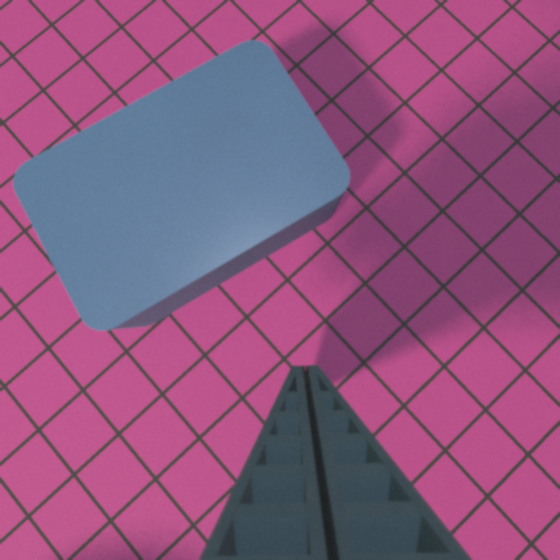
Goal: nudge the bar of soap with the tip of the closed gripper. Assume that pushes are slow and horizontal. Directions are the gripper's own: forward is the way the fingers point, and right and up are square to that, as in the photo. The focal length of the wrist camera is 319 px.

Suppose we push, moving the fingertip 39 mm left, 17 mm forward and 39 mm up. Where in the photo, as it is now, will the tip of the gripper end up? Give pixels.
(183, 253)

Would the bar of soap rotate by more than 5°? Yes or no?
Yes
